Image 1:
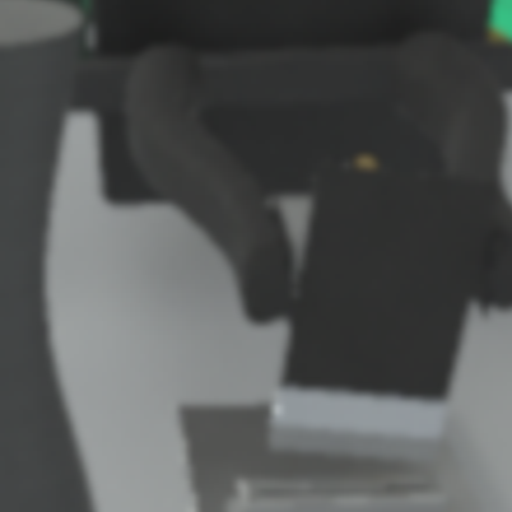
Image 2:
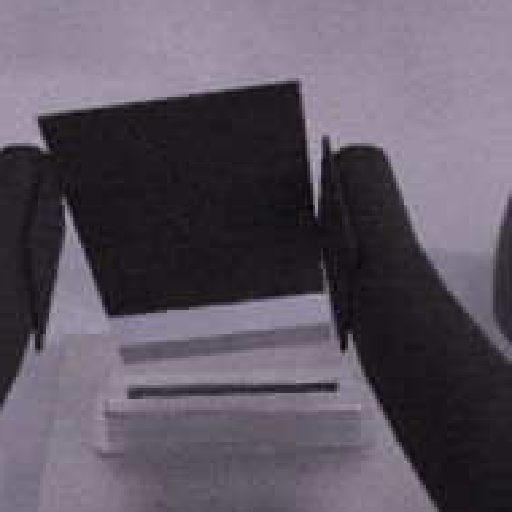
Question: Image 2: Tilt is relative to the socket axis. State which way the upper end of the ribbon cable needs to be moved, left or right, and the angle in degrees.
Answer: Right, 7 degrees
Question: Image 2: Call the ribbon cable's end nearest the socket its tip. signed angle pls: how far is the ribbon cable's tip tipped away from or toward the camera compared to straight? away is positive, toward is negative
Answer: +10°
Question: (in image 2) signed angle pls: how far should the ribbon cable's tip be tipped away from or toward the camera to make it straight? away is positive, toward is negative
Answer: -10°
